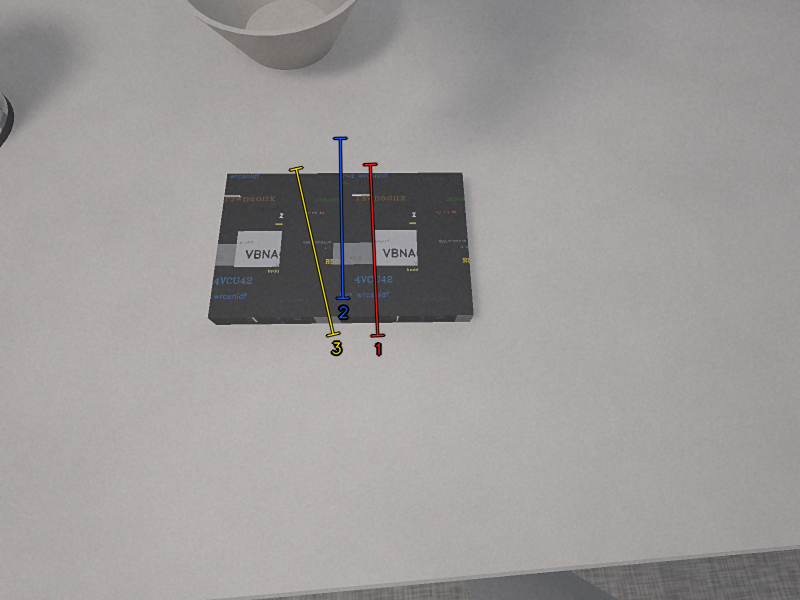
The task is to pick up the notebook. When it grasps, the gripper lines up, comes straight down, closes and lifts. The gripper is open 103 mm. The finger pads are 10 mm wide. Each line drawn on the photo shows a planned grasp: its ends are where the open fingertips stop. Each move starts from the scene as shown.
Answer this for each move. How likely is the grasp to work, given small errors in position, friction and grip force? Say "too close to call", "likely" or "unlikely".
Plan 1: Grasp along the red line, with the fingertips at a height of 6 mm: likely
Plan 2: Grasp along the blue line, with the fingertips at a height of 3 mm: unlikely
